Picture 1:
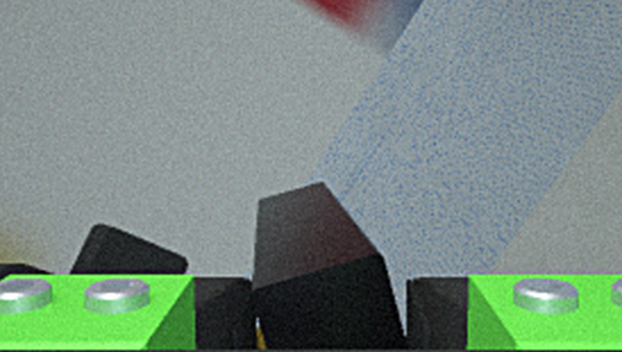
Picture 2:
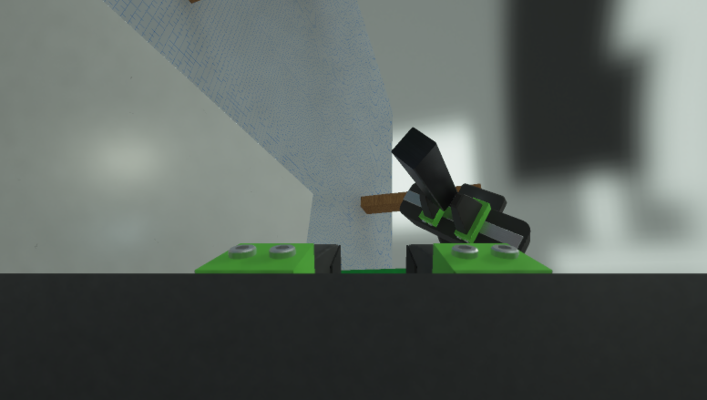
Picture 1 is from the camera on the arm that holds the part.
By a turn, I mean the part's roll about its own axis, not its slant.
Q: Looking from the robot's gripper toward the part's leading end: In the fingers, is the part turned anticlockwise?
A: Yes

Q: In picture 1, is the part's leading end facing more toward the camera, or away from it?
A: Away

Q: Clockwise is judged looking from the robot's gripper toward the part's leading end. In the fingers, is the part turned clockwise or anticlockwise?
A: Anticlockwise

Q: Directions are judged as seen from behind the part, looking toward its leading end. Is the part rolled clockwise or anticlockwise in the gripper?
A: Anticlockwise

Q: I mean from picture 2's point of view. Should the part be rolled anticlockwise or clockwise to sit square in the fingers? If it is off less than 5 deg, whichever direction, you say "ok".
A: Anticlockwise
